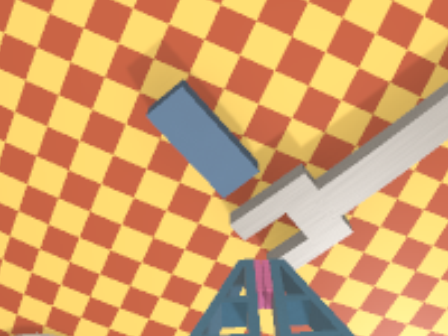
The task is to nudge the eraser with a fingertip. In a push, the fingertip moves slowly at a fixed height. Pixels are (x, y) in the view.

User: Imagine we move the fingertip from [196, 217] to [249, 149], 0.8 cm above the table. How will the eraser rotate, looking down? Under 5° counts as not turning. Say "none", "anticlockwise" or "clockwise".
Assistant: anticlockwise
